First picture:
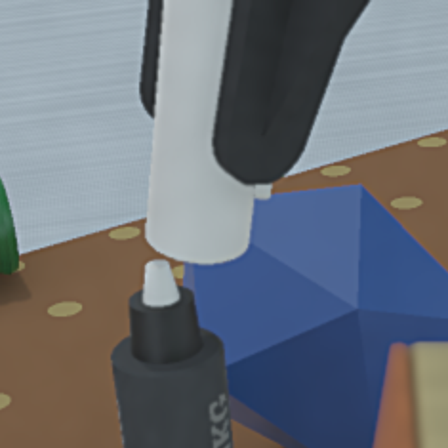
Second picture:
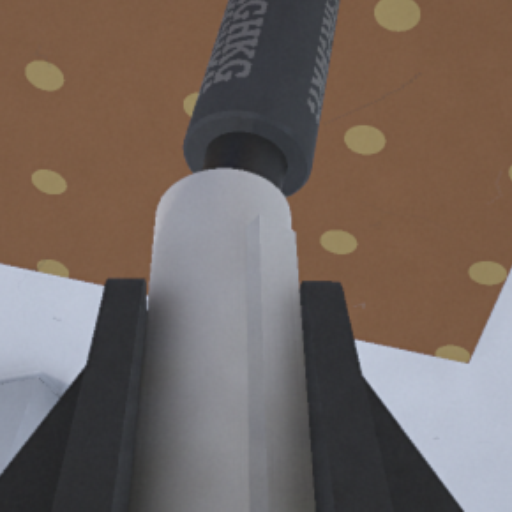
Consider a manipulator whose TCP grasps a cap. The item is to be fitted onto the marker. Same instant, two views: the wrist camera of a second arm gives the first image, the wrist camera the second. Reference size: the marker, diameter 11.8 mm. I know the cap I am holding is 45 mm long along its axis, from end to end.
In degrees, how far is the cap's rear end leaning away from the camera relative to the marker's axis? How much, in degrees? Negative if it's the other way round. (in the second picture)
-7

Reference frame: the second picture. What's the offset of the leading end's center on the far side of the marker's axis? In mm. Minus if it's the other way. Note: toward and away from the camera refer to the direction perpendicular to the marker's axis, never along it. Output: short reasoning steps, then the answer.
The second picture: leading end at x=223, y=217, marker at x=226, y=245
The first picture: leading end at x=196, y=239, marker at x=157, y=264
Let g be the gap along the axis, d the offset away from the second picture's camera, and s the offset to the right in the second picture
s ≈ -1.1 mm
In the second picture it looks -3.2 mm out along the axis: 0.8 g + 0.6 d = -3.2
In the first picture it looks 6.8 mm across the axis (right is positive): -0.93 d + 0.37 s = 6.8
Solving: g = 1.8 mm, d = -7.7 mm
Final answer: -7.7
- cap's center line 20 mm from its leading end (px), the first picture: x=209, y=121
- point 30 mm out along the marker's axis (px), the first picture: x=135, y=76
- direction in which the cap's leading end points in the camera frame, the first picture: [-0.10, 0.79, 0.61]
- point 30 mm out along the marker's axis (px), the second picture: x=170, y=477
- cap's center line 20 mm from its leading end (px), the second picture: x=221, y=356
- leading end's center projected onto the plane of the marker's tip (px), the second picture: x=226, y=205
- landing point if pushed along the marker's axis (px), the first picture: x=198, y=250

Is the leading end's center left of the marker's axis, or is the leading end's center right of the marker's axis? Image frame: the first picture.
right

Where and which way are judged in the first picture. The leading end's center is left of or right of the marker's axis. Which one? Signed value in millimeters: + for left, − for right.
-6.7
